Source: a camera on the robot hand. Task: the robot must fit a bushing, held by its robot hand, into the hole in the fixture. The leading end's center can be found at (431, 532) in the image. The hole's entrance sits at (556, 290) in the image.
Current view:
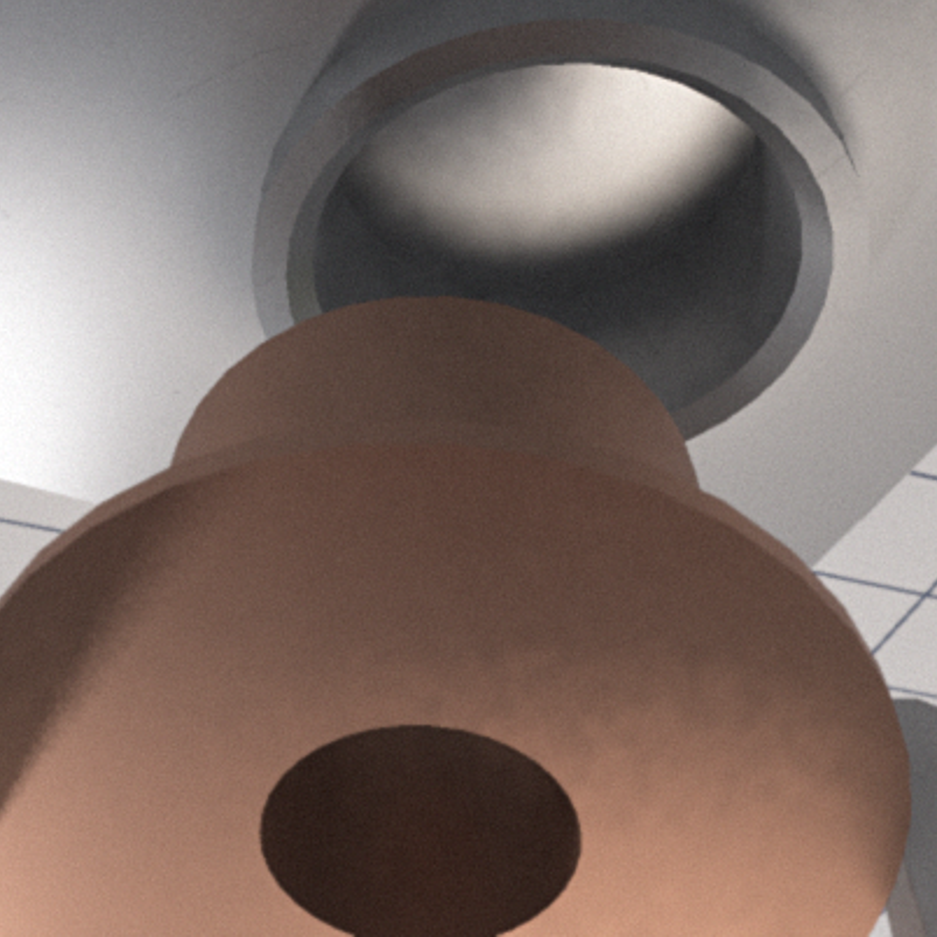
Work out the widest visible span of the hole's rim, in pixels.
497 px
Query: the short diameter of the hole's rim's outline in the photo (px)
373 px
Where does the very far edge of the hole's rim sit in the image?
(556, 456)
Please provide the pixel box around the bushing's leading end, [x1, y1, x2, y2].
[166, 296, 698, 726]
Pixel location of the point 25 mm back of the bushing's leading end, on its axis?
(421, 800)
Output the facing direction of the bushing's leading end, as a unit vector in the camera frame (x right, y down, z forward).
[0.03, -0.47, 0.88]
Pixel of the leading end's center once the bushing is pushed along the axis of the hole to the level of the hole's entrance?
(433, 355)
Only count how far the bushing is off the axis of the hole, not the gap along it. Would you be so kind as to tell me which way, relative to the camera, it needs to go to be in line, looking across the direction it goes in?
Toward the camera
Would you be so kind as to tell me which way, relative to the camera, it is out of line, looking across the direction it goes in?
Away from the camera
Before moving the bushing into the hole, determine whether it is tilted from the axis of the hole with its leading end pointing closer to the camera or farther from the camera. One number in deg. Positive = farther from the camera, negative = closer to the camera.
13
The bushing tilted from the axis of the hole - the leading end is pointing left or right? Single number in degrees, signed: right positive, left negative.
0
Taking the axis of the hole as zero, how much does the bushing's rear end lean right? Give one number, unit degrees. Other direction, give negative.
0
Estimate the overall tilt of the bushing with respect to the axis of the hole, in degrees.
13°
